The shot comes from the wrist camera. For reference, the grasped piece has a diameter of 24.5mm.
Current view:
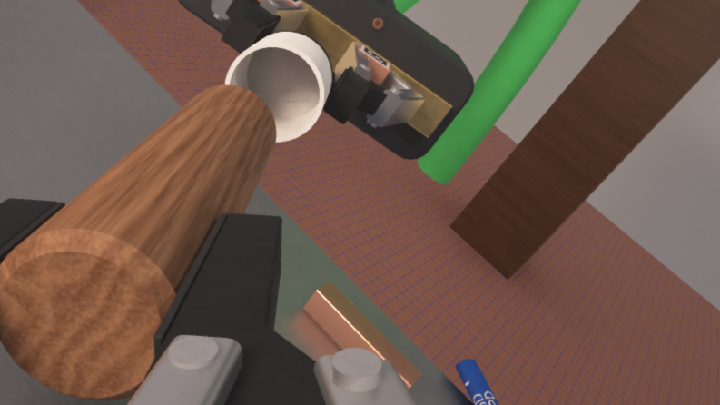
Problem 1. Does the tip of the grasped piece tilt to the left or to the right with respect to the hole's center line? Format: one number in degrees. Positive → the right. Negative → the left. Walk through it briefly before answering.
Tip at (230, 129)
50 mm back along its center line: (178, 198)
If it were straight, that would be at (169, 198)
The difference has a component of 9.3 px to the right
At about 5.22 px/mm, that's 9.3 / 5.22 = 1.8 mm
Its rear end leans asin(1.8 / 50) = 2° that way, so its tip points to the left
So: -2

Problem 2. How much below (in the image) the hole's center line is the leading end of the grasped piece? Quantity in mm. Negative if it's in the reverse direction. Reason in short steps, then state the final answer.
Tip at (230, 129), hole at (274, 93)
Gap along the axis ≈ 29.0 mm
Pushed straight in, it lands at (252, 105)
Its miss has a component of 12.5 px toward the bottom of the picture
Scale that way ≈ 3.28 px/mm
Offset = 12.5 / 3.28 = 3.8 mm
So: +3.8

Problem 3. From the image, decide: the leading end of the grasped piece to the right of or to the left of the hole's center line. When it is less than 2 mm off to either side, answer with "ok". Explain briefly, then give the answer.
Tip at (230, 129), hole at (274, 93)
Gap along the axis ≈ 29.0 mm
Pushed straight in, it lands at (252, 105)
Its miss has a component of 21.9 px to the left
Scale that way ≈ 3.29 px/mm
Offset = 21.9 / 3.29 = 6.7 mm
So: left

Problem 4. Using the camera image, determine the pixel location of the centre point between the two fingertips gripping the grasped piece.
(144, 237)

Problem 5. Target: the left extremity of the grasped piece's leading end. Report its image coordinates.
(191, 129)

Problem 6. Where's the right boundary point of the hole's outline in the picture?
(319, 94)

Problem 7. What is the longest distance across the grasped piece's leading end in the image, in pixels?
80

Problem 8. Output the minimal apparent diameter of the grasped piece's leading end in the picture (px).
74

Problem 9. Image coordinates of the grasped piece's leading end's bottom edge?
(232, 167)

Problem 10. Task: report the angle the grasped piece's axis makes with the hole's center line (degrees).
2

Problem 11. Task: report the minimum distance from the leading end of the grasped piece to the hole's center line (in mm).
7.7
